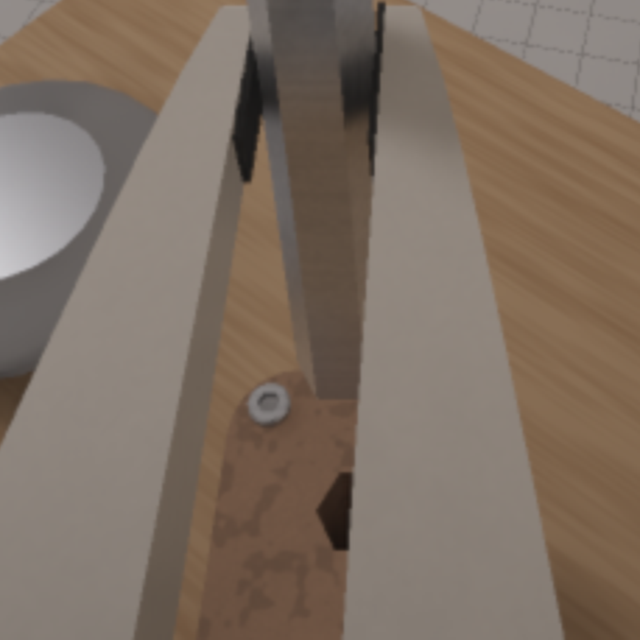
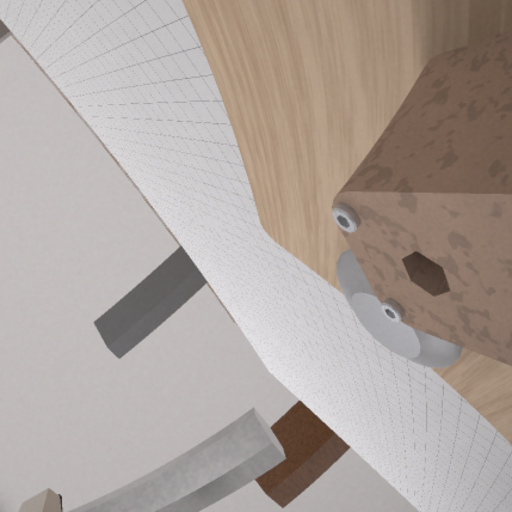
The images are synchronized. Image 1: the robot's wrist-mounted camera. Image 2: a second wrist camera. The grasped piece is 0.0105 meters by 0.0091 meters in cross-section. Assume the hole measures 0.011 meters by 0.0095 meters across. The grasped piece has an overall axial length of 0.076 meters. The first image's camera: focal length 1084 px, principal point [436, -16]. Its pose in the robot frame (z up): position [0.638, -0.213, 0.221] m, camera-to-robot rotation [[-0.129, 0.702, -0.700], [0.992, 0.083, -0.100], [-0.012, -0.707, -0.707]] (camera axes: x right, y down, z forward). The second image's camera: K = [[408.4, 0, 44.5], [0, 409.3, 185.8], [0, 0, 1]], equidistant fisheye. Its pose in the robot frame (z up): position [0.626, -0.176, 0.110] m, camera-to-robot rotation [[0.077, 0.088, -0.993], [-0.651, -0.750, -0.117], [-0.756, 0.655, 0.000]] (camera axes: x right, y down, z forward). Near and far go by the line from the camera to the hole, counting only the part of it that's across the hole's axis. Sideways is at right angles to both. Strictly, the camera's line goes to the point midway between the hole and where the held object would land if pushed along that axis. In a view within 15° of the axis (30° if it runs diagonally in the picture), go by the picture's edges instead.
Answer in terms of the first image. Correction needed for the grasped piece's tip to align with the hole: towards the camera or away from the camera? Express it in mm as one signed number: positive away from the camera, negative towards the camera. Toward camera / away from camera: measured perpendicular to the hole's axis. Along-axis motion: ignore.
-2.8

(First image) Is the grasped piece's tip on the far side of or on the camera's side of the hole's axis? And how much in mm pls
2.8 mm to the far side

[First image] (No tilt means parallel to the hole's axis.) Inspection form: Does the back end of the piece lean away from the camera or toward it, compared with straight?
The back end leans 9° away from the camera.

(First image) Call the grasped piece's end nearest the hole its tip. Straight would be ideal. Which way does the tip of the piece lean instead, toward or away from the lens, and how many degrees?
Toward the lens, 9°

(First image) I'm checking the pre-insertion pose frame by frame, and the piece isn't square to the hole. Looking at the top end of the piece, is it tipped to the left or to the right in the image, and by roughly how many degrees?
To the right, about 2°

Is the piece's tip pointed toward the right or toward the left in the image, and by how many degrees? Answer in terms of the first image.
Toward the left, 2°

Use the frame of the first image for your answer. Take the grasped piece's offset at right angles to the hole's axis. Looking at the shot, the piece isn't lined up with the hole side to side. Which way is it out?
Right

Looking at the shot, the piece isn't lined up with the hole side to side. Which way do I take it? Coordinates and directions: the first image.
Left
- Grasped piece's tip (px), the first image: [345, 362]
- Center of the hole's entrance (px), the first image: [358, 510]
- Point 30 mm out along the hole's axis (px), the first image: [340, 411]
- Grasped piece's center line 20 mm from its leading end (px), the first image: [332, 236]
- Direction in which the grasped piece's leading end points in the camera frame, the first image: [0.01, 0.82, 0.58]
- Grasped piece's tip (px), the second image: [269, 432]
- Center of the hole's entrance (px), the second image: [425, 274]
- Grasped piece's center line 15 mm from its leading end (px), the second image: [188, 483]
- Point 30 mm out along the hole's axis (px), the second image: [308, 418]
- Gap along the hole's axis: 35.5 mm
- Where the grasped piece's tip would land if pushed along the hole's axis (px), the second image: [412, 269]
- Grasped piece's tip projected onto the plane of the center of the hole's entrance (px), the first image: [364, 486]

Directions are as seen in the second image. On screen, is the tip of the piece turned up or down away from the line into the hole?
down
